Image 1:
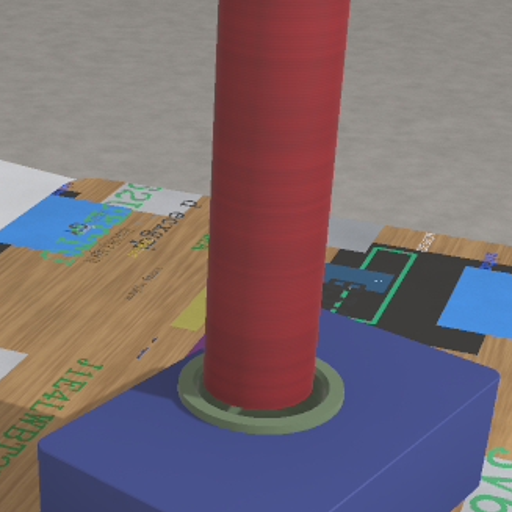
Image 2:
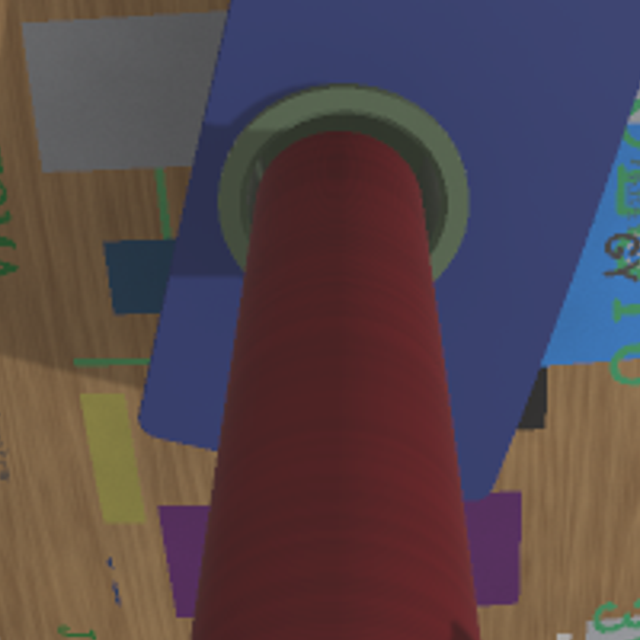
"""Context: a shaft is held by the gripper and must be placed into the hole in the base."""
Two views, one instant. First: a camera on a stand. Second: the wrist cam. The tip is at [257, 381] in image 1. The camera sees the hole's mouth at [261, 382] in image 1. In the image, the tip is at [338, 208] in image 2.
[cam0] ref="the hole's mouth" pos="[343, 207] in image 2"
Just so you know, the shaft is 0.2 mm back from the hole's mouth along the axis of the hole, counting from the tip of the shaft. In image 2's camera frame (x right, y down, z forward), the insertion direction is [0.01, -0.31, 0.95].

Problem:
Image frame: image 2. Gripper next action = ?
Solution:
It's lined up and straight, so slide it straight in.
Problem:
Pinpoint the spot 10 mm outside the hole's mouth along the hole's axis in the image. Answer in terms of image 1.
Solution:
[263, 349]
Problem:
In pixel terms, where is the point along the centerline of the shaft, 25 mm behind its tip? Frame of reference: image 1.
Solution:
[263, 297]
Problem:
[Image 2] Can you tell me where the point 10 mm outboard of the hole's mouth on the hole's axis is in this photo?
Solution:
[343, 231]
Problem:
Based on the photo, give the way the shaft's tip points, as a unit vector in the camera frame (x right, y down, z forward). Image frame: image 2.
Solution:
[0.01, -0.31, 0.95]
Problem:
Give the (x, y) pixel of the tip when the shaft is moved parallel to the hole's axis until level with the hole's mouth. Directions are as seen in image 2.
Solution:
[338, 208]
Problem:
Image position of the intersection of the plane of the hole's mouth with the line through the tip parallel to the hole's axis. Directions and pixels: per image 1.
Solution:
[257, 382]
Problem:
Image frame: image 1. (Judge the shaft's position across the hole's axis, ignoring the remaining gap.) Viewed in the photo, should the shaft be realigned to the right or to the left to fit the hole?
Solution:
Right
